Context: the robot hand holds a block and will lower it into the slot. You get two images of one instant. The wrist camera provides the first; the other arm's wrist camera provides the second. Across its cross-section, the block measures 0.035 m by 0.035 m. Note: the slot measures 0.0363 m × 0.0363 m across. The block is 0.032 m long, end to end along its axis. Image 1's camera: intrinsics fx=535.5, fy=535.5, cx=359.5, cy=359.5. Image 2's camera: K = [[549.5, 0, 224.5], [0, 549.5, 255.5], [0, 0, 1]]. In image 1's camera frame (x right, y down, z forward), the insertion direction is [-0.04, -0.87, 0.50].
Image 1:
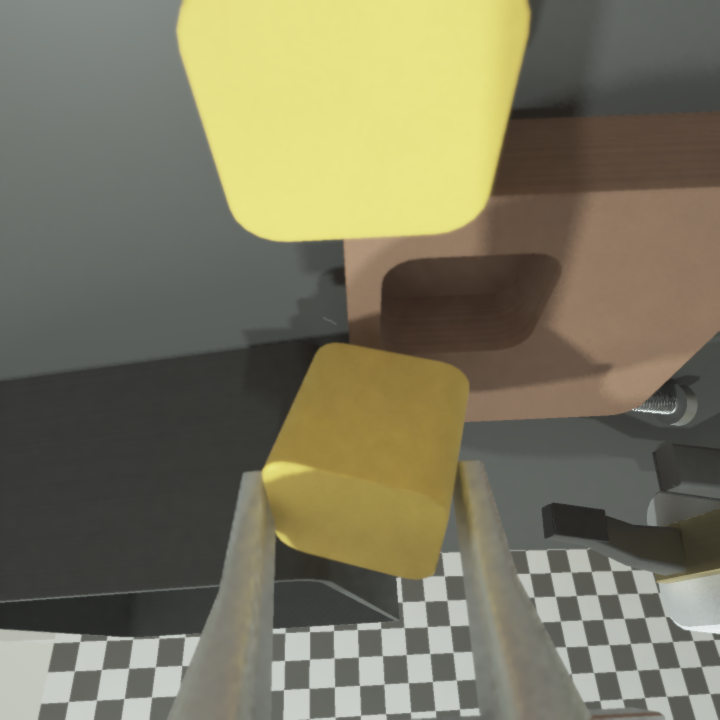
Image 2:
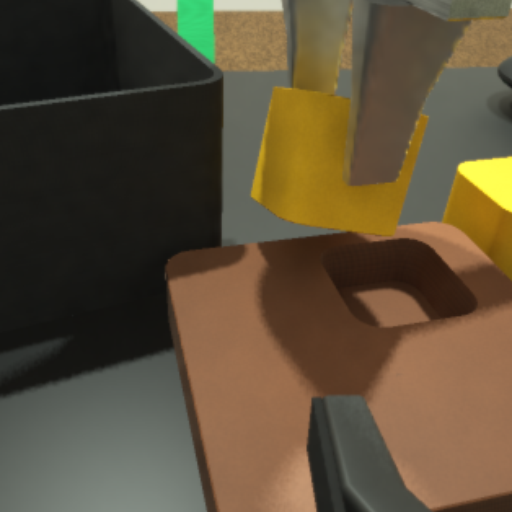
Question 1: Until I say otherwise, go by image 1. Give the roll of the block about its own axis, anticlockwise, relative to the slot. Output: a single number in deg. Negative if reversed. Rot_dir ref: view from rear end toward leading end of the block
0

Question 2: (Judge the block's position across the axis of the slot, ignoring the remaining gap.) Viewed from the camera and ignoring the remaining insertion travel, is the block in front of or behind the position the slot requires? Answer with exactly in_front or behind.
behind
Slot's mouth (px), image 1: (462, 310)
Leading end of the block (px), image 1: (388, 404)
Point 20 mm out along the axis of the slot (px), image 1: (476, 392)
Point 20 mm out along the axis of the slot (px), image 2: (409, 218)
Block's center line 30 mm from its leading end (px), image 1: (355, 517)
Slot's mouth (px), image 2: (394, 278)
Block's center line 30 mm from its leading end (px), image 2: (345, 109)
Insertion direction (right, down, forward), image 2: [-0.01, 0.80, 0.60]
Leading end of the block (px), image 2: (318, 214)
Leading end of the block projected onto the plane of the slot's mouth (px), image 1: (384, 355)
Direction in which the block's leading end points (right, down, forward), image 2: [-0.19, 0.94, 0.27]

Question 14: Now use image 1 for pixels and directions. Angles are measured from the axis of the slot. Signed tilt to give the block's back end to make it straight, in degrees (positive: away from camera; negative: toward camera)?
+18°

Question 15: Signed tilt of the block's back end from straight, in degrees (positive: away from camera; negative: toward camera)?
-18°

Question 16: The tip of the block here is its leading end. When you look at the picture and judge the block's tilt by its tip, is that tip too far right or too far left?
The tip is too far right.

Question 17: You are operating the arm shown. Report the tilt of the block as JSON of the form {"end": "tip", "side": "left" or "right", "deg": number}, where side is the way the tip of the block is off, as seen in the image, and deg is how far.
{"end": "tip", "side": "right", "deg": 15}
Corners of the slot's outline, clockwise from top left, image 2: (312, 249), (421, 235), (489, 311), (361, 331)
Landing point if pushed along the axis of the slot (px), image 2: (314, 251)
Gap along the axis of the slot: 13.3 mm

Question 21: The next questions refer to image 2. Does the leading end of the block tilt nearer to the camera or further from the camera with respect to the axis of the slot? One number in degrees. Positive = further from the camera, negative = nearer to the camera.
-22

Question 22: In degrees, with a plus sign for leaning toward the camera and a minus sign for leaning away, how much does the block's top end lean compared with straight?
-22°
